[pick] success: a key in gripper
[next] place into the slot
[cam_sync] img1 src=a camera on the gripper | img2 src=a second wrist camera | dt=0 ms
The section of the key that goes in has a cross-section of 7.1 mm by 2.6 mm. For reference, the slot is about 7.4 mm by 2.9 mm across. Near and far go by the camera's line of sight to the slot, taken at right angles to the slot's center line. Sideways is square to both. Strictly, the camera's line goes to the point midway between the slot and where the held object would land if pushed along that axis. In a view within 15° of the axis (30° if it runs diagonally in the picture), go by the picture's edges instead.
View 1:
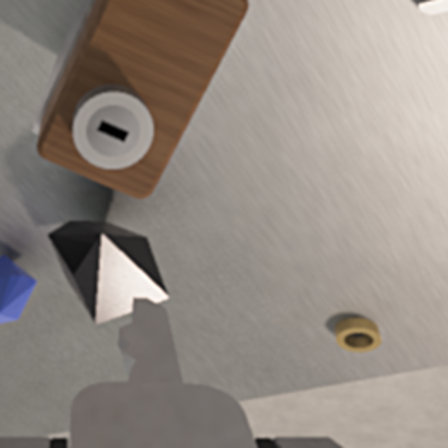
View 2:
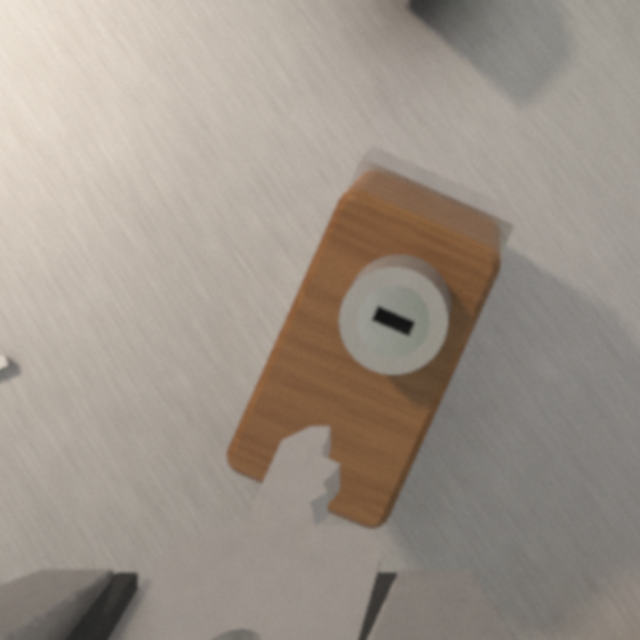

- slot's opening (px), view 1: [113, 131]
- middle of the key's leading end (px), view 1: [139, 304]
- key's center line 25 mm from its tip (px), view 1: [157, 428]
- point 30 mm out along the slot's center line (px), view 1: [122, 175]
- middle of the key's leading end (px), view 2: [320, 437]
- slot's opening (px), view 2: [393, 321]
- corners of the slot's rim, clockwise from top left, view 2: [377, 305], [415, 321], [409, 336], [371, 320]
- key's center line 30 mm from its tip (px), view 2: [251, 624]
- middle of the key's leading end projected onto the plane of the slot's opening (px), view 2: [392, 276]
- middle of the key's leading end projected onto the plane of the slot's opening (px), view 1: [113, 162]
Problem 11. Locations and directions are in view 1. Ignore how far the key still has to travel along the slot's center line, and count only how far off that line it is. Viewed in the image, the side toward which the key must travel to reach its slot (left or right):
Right
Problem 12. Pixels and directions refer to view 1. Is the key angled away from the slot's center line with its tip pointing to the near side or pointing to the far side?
far side
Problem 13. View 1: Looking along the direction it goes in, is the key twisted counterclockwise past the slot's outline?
Yes.
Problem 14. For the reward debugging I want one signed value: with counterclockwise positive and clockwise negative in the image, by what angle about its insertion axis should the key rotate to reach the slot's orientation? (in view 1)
-24°
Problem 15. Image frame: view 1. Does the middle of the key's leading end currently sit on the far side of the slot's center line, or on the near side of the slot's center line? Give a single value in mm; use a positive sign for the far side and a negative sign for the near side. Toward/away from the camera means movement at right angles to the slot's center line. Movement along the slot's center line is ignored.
+7.9
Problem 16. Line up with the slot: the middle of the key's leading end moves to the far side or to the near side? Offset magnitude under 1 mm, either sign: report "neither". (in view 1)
near side
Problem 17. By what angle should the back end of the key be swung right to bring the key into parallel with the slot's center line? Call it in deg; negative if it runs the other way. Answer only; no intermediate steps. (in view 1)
+1
